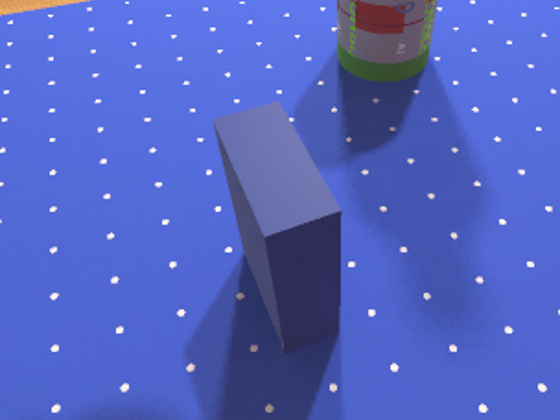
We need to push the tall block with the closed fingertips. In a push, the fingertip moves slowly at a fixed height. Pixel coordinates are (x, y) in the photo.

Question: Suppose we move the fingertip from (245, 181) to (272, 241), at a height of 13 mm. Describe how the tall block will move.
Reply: It slides along with almost no turn.

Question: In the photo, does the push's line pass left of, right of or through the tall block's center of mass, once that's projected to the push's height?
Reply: Through it

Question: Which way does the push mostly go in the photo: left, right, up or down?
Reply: down
